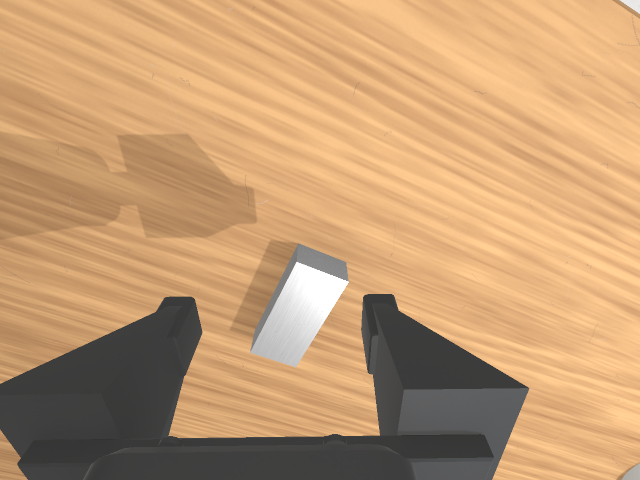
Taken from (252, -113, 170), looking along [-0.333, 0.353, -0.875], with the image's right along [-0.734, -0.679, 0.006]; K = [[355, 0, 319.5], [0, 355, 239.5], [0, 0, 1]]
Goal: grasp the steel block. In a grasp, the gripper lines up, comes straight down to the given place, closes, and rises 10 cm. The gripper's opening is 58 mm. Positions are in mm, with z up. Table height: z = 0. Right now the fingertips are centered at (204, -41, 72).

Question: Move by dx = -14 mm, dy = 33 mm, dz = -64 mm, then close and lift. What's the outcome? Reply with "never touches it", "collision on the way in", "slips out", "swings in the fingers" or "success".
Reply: collision on the way in

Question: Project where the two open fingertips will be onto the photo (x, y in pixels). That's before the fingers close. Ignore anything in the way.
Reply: (221, 285) and (324, 283)
